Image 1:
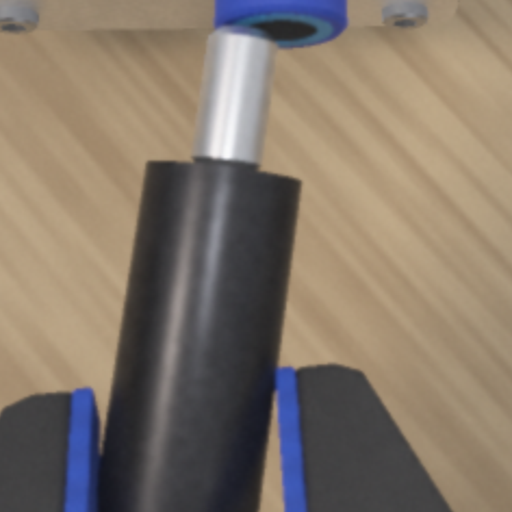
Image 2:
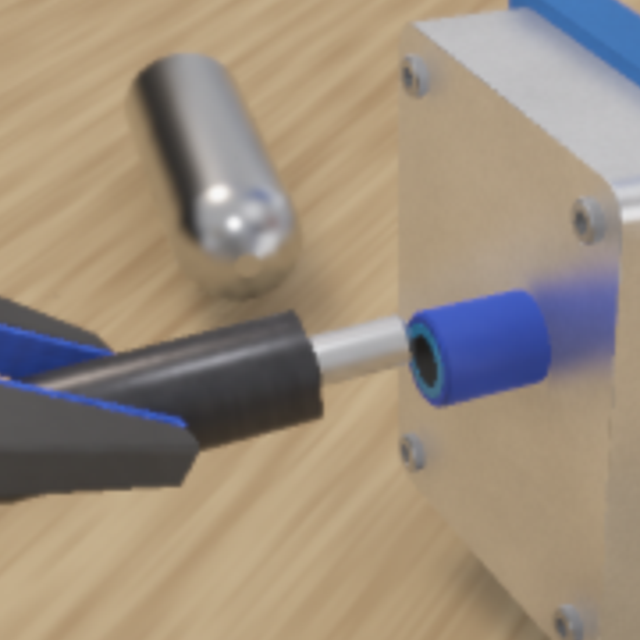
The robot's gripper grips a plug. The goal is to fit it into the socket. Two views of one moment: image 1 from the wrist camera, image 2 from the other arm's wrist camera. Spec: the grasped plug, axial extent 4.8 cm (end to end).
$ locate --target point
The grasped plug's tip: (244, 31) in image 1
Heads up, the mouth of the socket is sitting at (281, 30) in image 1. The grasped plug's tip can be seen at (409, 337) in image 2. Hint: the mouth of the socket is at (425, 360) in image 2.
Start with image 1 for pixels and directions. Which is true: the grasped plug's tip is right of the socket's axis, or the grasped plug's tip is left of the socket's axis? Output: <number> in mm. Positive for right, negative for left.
-2.8

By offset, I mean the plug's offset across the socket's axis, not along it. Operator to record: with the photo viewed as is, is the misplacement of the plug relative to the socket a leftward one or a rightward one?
Leftward

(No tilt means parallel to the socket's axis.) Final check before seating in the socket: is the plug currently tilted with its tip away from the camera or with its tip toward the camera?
It is tilted with its tip 7° toward the camera.

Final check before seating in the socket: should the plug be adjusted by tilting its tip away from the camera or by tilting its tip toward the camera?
It should be adjusted by tilting its tip 7° away from the camera.

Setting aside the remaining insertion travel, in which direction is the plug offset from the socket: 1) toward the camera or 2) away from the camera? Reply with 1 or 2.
1

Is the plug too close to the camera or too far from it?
Too close

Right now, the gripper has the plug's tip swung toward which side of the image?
Right

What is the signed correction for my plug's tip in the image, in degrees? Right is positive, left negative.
-8°
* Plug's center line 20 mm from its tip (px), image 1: (207, 292)
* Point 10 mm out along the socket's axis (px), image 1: (282, 154)
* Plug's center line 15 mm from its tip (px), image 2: (267, 374)
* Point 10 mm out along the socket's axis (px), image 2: (335, 382)
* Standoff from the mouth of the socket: 0.5 mm
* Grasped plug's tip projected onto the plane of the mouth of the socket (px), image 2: (414, 336)
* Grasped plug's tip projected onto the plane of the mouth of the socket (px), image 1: (244, 25)

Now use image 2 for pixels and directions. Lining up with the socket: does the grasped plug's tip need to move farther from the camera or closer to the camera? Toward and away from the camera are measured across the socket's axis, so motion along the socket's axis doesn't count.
Closer

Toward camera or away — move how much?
1.6 mm toward the camera.
